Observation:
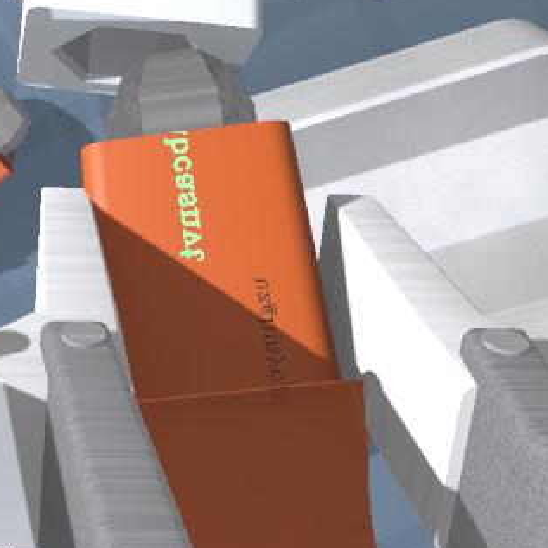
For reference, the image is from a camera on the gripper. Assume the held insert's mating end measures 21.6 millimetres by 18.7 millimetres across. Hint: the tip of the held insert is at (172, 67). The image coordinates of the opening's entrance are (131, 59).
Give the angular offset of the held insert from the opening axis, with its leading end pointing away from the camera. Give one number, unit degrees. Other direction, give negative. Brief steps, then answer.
If it were straight, the held insert would be seen about 67° from end-on
It's seen about 70° from end-on
Its tail end leans 70 - 67 = 3° further from the camera, so its leading end points nearer to the camera
Answer: -3
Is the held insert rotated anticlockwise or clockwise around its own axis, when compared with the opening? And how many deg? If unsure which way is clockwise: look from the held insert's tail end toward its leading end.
Anticlockwise, 12°
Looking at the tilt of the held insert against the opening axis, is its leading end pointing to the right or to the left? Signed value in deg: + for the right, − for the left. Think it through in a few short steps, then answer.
Leading end at (172, 67)
50 mm back along its center line: (223, 420)
If it were straight, that would be at (159, 419)
The difference has a component of 64.3 px to the right
At about 7.73 px/mm, that's 64.3 / 7.73 = 8.3 mm
Its tail end leans asin(8.3 / 50) = 10° that way, so its leading end points to the left
Answer: -10
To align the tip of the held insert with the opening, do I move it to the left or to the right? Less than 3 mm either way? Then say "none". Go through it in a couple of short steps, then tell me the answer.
Leading end at (172, 67), opening at (131, 59)
Gap along the axis ≈ 1.3 mm
Pushed straight in, it lands at (172, 59)
Its miss has a component of 41.8 px to the right
Scale that way ≈ 6.82 px/mm
Offset = 41.8 / 6.82 = 6.1 mm
Answer: Left
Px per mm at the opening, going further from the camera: 2.7
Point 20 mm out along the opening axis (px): (124, 188)
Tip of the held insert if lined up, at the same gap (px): (130, 67)
